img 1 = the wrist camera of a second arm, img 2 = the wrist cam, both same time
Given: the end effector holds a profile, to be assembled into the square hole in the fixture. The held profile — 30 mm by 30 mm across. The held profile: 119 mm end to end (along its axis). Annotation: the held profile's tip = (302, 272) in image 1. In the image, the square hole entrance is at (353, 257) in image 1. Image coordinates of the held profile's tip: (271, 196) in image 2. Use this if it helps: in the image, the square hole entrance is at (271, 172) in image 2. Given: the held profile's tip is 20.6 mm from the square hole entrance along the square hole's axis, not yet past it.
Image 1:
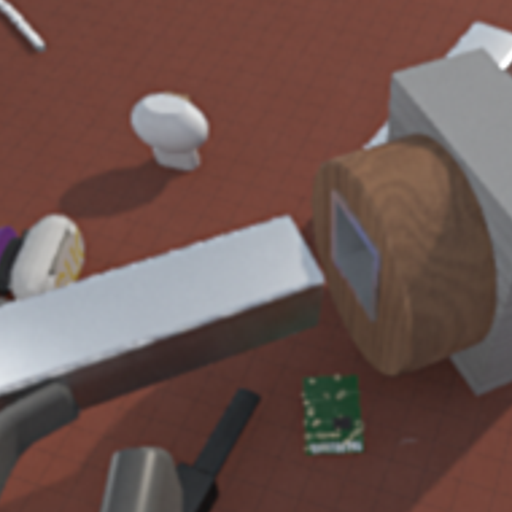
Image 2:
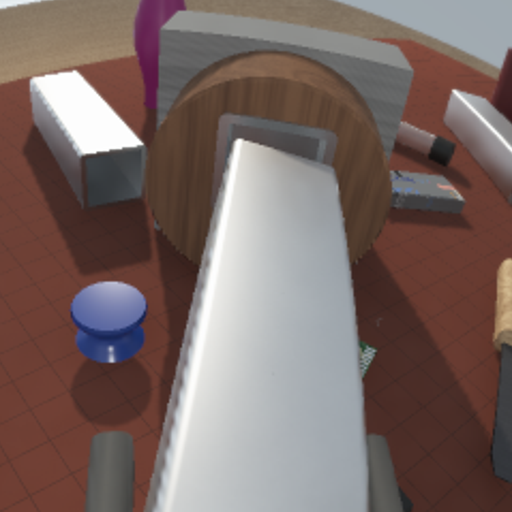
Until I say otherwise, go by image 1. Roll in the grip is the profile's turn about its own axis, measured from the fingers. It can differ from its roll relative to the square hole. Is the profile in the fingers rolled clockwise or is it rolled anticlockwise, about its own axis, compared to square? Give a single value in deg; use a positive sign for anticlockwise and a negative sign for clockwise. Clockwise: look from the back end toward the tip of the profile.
-10

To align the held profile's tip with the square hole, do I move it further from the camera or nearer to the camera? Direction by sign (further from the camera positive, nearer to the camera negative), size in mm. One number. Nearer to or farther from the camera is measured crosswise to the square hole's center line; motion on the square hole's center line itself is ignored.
2

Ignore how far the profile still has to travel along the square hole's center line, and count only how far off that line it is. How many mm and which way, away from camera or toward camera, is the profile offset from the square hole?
2 mm toward the camera.

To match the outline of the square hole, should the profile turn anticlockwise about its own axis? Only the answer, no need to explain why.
yes

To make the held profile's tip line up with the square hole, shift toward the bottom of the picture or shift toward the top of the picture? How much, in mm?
down, 1 mm

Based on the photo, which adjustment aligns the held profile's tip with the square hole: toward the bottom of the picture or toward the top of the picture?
down

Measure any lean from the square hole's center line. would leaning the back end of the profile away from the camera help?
yes
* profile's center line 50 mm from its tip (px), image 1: (170, 317)
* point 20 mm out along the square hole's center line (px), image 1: (303, 275)
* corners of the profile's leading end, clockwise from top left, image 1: (287, 212), (324, 279), (317, 328), (284, 266)
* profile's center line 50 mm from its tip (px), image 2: (265, 300)
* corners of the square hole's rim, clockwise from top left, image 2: (229, 123), (327, 140), (309, 219), (220, 204)
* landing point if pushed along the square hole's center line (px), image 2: (274, 166)
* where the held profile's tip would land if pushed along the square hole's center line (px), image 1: (354, 254)

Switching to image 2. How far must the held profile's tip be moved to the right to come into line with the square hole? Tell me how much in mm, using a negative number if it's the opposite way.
-1
